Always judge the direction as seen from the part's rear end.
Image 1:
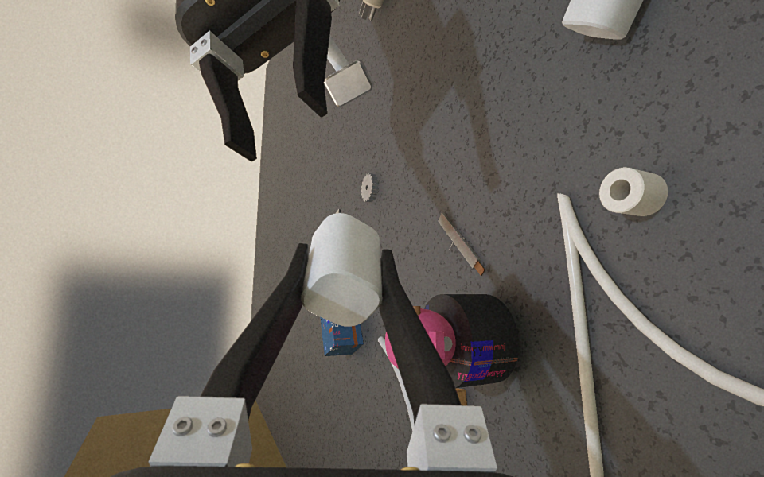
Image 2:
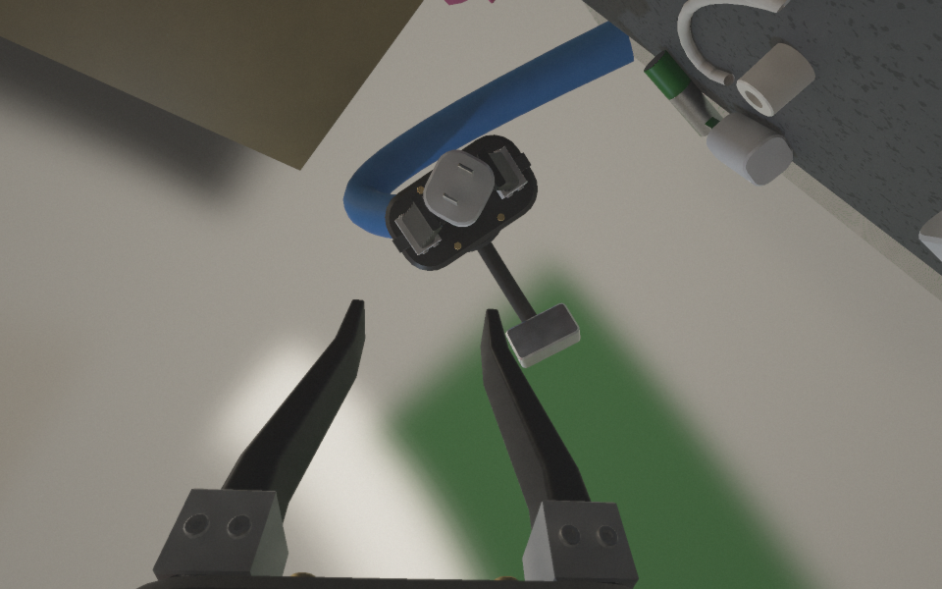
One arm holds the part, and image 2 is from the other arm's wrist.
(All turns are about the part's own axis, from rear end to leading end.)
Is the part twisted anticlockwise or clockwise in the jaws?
Clockwise
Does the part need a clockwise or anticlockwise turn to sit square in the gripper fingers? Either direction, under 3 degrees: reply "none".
Anticlockwise
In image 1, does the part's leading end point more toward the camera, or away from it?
Away
